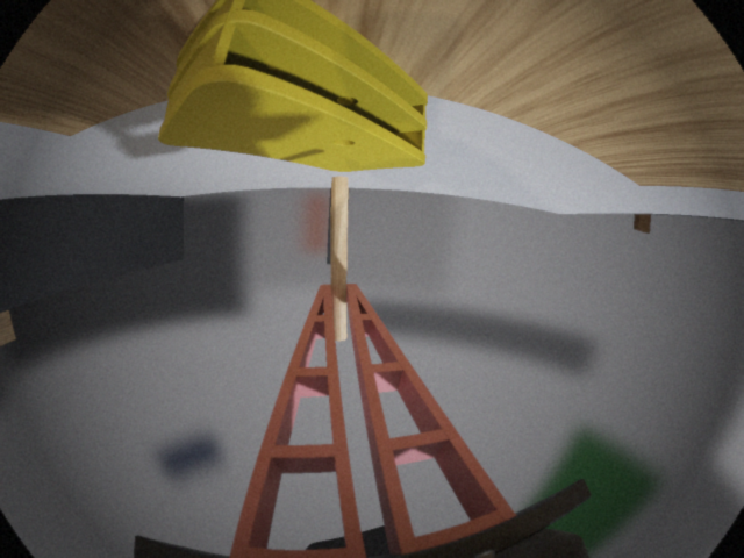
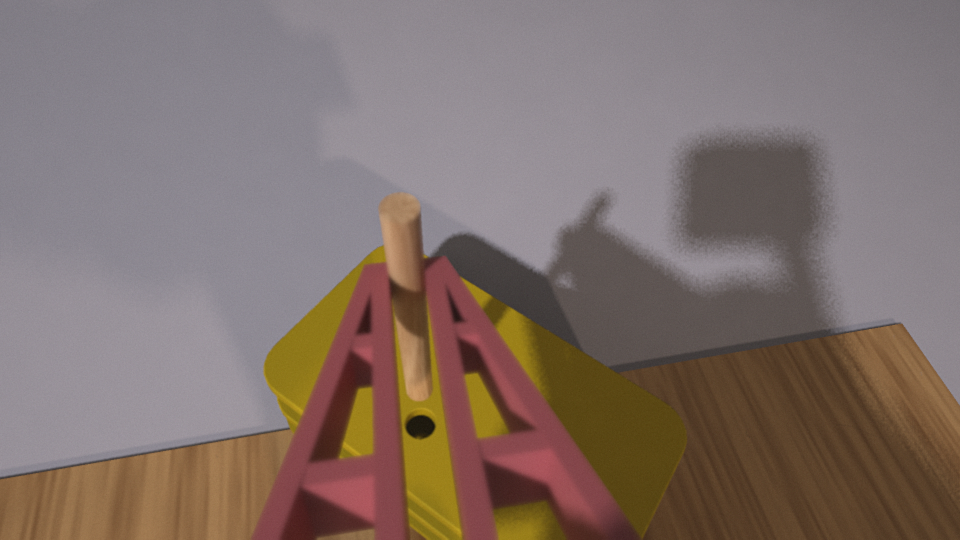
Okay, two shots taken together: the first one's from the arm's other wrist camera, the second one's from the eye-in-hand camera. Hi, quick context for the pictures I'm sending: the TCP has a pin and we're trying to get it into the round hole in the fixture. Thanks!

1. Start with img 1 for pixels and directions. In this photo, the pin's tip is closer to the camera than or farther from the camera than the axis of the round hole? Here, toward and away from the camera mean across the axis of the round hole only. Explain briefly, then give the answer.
Img 1: tip at x=340, y=177, round hole at x=343, y=142
Img 2: tip at x=419, y=388, round hole at x=420, y=423
Let g be the gap along the axis, d the offset away from img 1's camera, and s the offset to the right in img 1
s ≈ -0.4 mm
In img 1 it looks 13.9 mm out along the axis: 0.95 g + 0.3 d = 13.9
In img 2 it looks 8.3 mm out along the axis: 0.35 g + 0.92 d - 0.14 s = 8.3
Solving: g = 13.4 mm, d = 3.9 mm
=> Farther
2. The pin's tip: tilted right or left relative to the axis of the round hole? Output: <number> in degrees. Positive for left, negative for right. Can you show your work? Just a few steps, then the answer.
Tip at x=340, y=177
50 mm back along its center line: x=338, y=300
If it were straight, that would be at x=334, y=301
The difference has a component of 4.6 px right
At about 2.41 px/mm, that's 4.6 / 2.41 = 1.9 mm
Its rear end leans asin(1.9 / 50) = 2° that way, so its tip points left
=> +2
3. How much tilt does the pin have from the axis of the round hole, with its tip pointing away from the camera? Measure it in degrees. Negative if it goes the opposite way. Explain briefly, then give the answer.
Tip at x=340, y=177
50 mm back along its center line: x=338, y=300
If it were straight, that would be at x=334, y=301
The difference has a component of 0.8 px farther from the camera
At about 0.69 px/mm, that's 0.8 / 0.69 = 1.2 mm
Its rear end leans asin(1.2 / 50) = 1° that way, so its tip points closer to the camera
=> -1
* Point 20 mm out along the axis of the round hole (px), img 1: x=340, y=192
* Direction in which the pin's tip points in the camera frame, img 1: [0.03, -0.97, -0.26]
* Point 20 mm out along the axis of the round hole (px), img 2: x=420, y=392
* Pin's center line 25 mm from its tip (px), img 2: x=414, y=339
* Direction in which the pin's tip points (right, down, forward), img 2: [-0.03, 0.59, 0.81]
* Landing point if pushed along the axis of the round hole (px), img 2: x=419, y=409
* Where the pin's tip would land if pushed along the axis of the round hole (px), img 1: x=342, y=145
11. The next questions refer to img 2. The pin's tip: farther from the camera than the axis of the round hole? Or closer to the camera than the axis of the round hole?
Farther
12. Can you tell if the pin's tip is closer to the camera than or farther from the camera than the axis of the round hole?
Farther
